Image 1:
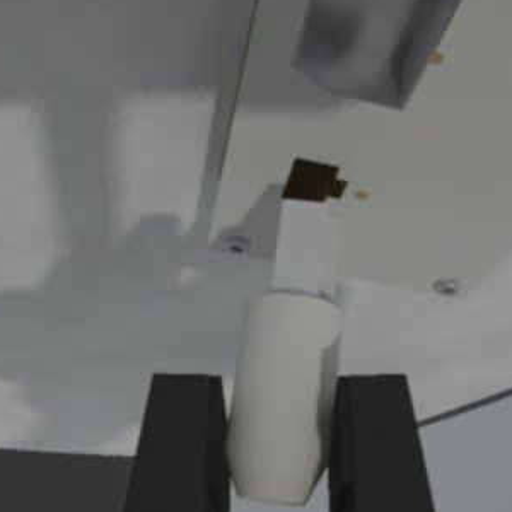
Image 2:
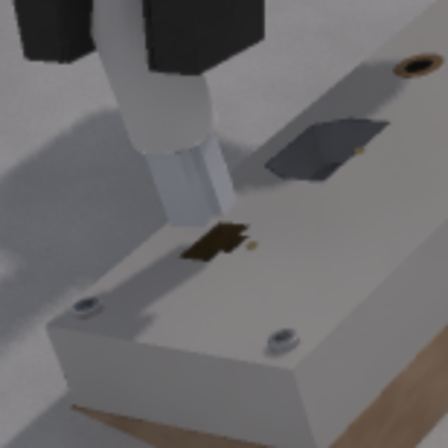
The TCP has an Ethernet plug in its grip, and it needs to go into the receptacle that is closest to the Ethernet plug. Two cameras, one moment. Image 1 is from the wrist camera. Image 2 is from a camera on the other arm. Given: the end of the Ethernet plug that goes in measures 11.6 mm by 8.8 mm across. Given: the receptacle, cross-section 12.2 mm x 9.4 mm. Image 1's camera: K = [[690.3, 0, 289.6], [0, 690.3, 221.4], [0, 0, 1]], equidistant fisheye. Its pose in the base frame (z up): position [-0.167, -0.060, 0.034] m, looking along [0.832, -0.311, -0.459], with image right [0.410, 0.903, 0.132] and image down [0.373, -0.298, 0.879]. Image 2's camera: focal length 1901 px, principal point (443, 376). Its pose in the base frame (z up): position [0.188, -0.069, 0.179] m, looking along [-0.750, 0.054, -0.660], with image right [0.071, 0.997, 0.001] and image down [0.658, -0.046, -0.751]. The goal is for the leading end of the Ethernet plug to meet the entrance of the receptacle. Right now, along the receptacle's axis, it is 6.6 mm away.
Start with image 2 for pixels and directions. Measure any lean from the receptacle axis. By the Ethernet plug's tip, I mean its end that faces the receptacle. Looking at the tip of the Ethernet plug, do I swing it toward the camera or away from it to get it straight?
Toward
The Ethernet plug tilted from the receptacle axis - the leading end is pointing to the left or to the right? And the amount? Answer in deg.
1.0° right
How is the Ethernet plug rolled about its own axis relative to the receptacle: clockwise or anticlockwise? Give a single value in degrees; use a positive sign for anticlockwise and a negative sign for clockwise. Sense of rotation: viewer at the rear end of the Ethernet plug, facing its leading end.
10.3
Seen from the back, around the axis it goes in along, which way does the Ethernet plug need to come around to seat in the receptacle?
Clockwise
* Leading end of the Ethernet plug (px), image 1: (304, 218)
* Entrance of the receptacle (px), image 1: (309, 183)
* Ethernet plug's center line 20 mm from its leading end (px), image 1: (290, 342)
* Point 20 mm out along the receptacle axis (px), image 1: (294, 297)
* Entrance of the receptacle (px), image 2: (214, 241)
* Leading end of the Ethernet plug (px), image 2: (203, 209)
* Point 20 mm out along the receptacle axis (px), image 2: (180, 139)
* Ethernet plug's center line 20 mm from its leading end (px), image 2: (167, 108)
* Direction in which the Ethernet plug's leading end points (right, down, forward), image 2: [0.22, 0.79, 0.58]
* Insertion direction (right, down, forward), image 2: [0.22, 0.82, 0.54]
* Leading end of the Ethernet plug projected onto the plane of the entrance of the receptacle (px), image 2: (214, 241)
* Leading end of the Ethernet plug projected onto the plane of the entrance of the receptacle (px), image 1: (309, 183)
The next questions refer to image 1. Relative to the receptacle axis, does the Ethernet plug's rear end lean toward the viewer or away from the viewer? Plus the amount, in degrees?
2.7° away
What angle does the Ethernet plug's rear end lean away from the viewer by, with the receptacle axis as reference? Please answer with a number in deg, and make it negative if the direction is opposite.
2.7
